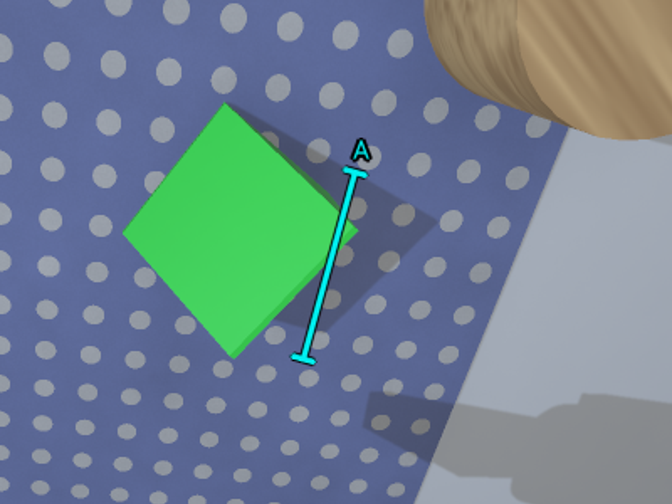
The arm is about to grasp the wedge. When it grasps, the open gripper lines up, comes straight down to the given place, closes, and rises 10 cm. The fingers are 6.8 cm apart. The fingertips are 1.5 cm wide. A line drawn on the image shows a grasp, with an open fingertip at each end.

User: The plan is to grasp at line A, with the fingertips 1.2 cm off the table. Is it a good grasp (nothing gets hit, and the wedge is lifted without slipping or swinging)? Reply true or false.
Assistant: false
